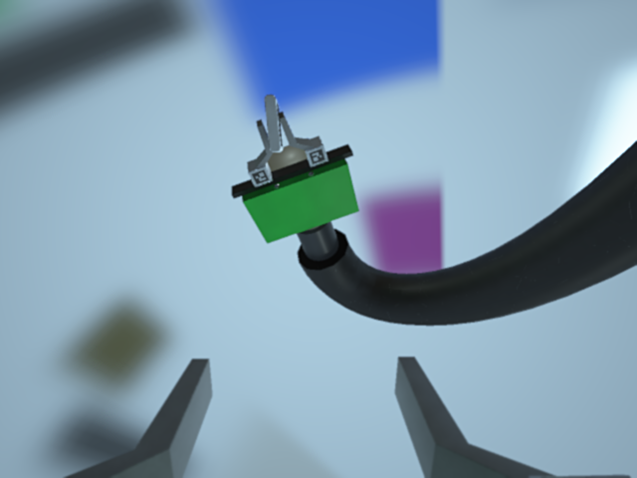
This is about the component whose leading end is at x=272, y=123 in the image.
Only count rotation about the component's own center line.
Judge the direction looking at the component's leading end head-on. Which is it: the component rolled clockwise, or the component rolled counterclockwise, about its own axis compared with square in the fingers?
clockwise
